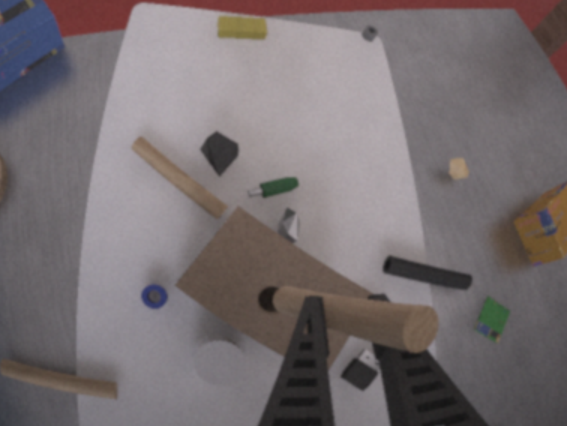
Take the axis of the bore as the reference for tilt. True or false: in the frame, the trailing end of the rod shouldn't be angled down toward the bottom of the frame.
True
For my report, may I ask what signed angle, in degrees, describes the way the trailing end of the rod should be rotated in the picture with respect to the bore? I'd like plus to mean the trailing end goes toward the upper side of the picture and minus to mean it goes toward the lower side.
+6°
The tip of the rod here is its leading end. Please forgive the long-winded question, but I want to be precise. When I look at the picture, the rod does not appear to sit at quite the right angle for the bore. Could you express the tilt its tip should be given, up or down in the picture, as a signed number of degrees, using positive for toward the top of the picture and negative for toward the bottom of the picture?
-6°
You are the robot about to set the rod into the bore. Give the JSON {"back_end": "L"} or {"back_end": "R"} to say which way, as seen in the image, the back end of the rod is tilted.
{"back_end": "R"}
